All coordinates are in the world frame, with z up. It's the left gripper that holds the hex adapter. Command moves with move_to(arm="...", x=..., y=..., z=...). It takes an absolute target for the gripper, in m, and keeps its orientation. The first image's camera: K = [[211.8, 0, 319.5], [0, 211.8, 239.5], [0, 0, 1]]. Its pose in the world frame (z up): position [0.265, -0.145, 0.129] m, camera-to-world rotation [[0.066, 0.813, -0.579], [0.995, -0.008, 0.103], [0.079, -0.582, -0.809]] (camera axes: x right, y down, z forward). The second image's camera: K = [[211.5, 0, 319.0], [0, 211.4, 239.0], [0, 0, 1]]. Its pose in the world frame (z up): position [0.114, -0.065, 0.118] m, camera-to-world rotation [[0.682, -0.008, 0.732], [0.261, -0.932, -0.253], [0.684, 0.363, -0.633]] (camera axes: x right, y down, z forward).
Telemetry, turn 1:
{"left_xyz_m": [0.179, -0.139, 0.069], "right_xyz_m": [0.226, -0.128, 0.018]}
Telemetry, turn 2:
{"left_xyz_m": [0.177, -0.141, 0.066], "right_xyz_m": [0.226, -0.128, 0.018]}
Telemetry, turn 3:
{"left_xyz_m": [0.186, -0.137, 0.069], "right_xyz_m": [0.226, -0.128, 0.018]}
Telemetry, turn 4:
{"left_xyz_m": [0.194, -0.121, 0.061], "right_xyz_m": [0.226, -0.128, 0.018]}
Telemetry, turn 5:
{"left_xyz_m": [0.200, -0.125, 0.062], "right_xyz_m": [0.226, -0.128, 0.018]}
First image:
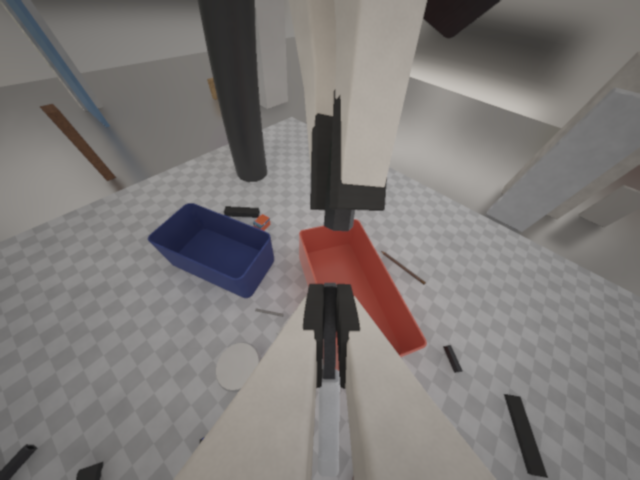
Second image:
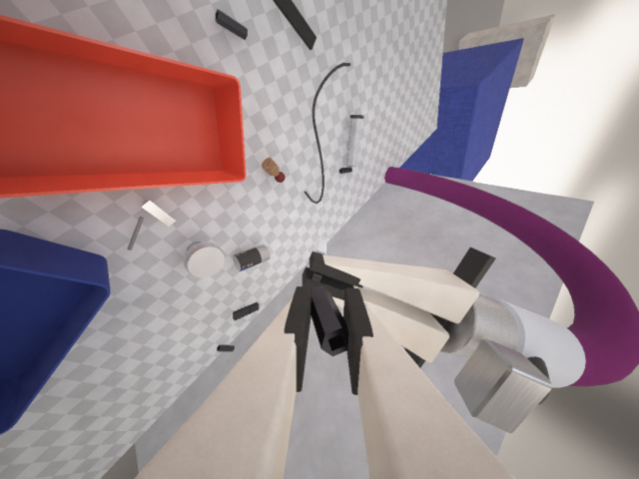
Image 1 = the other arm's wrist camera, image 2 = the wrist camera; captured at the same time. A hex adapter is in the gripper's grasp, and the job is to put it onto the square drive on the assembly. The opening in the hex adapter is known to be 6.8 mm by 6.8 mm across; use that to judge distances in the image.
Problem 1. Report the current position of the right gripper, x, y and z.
[0.226, -0.128, 0.018]
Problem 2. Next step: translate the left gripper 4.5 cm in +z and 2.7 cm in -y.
move_to(arm="left", x=0.200, y=-0.152, z=0.107)
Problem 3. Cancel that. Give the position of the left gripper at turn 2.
[0.177, -0.141, 0.066]
